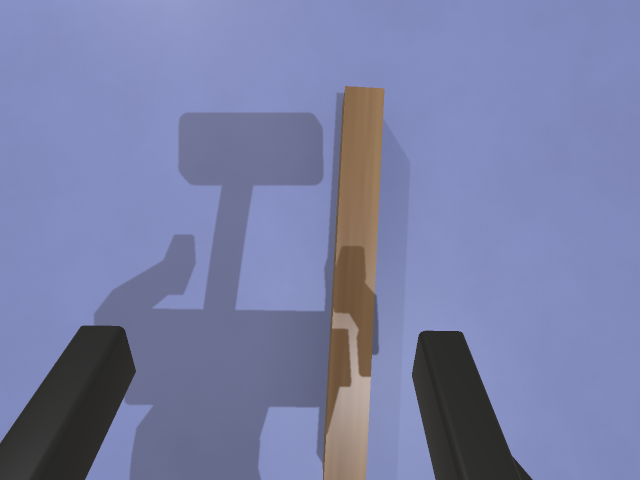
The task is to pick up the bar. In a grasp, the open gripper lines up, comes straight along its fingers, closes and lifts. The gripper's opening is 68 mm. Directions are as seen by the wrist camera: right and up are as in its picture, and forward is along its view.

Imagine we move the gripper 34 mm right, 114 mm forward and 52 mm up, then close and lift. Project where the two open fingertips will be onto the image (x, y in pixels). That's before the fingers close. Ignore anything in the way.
[296, 188] and [433, 191]

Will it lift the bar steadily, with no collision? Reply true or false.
true

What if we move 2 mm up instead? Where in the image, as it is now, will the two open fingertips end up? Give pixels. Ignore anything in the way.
[131, 341] and [414, 345]

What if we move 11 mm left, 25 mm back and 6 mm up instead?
[16, 349] and [384, 354]

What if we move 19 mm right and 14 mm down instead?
[212, 408] and [495, 412]
